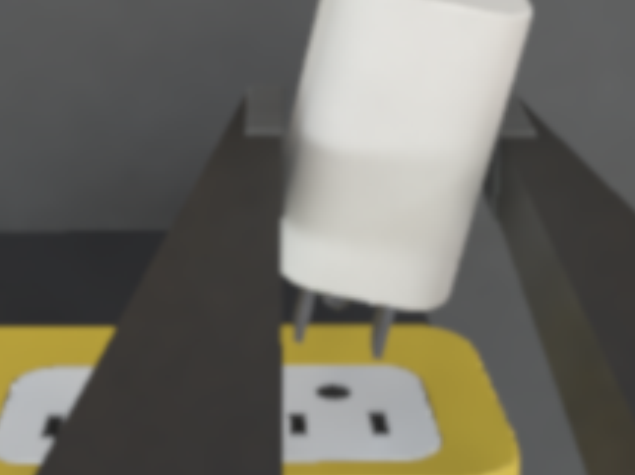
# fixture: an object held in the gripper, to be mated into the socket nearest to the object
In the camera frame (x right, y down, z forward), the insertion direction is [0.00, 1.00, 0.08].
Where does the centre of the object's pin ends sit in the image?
(335, 321)
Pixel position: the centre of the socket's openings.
(335, 408)
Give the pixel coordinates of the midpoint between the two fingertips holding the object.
(379, 126)
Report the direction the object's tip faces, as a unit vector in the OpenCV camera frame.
[-0.21, 0.93, 0.29]
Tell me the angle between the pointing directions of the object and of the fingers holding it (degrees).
87 degrees
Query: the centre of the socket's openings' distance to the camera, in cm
21.7 cm
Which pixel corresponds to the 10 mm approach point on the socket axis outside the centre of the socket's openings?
(336, 348)
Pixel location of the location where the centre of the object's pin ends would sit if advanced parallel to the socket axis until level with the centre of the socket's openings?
(335, 395)
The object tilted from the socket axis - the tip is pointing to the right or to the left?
left
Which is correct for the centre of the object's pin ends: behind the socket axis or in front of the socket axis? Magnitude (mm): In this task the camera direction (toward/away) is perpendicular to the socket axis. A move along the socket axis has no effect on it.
behind, 5 mm
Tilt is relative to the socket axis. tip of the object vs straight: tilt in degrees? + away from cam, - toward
+12°
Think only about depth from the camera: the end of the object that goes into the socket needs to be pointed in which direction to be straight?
Toward the camera
